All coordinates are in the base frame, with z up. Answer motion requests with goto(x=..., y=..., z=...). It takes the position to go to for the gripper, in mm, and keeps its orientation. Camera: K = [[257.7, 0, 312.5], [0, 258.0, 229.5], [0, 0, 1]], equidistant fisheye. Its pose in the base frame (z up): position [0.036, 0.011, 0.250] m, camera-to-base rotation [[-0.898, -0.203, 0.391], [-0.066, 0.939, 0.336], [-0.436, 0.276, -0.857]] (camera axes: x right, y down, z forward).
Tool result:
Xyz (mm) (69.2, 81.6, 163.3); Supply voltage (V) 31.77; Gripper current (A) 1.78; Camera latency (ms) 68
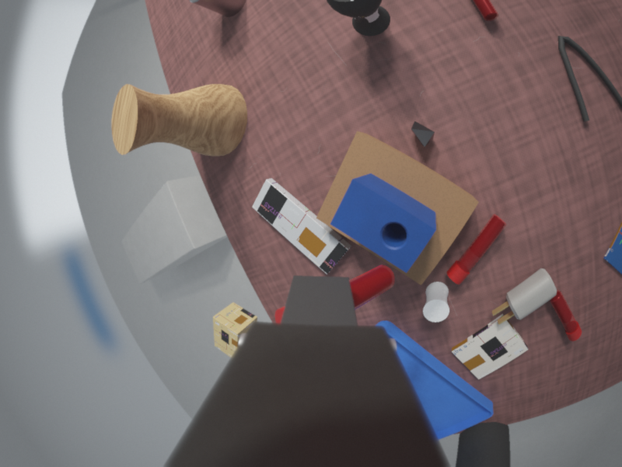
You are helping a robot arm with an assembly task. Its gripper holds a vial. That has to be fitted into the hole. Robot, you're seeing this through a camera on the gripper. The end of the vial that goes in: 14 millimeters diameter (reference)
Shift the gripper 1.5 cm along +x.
goto(x=84.2, y=81.6, z=163.3)
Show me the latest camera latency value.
68 ms
